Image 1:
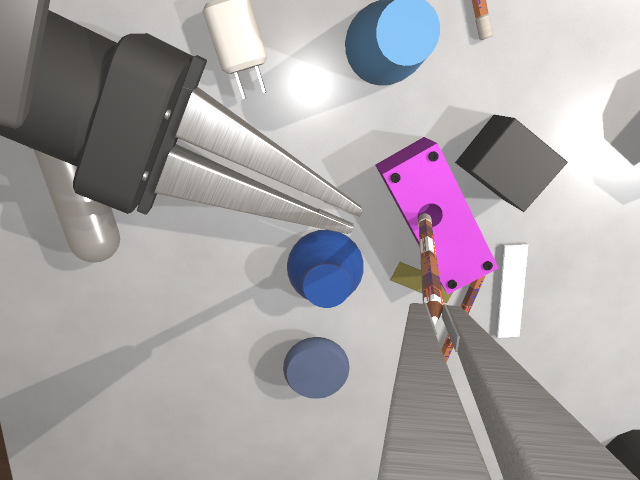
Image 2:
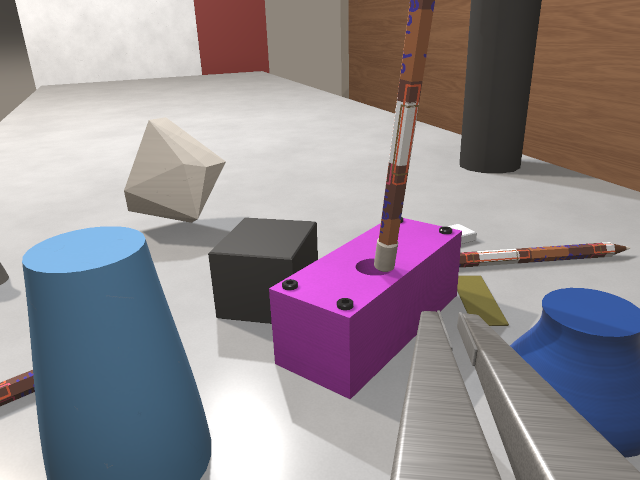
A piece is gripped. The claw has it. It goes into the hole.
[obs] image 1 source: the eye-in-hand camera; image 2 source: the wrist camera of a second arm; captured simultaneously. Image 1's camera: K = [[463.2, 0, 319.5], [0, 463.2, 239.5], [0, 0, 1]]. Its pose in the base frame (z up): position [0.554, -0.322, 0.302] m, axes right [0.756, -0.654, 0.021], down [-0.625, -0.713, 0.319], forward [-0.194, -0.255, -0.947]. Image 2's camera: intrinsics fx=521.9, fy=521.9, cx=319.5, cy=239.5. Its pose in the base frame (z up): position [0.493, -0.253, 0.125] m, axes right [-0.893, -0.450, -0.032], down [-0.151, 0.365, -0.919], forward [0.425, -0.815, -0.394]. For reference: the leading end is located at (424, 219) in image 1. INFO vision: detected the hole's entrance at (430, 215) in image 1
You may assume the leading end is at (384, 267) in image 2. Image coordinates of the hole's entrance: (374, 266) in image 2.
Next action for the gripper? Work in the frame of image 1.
Tilt the piece's rear end 12° to the right, pivoting on its leading end. Shift the piece 3.4 mm to the right. Then push it straight in.
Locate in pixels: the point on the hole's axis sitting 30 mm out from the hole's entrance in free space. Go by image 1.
(443, 230)
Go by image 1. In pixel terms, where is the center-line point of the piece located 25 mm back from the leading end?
(425, 231)
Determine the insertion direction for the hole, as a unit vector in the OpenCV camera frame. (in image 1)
[-0.02, -0.32, 0.95]
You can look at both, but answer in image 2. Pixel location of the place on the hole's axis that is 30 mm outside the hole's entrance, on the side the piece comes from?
(375, 194)
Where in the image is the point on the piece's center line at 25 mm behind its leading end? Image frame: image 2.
(391, 212)
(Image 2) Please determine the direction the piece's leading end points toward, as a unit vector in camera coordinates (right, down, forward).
[-0.05, 0.83, 0.56]
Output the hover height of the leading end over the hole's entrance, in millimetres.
0.8
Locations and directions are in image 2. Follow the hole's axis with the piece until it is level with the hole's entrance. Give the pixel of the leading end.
(384, 269)
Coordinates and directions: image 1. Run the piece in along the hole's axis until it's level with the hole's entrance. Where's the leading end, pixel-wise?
(424, 219)
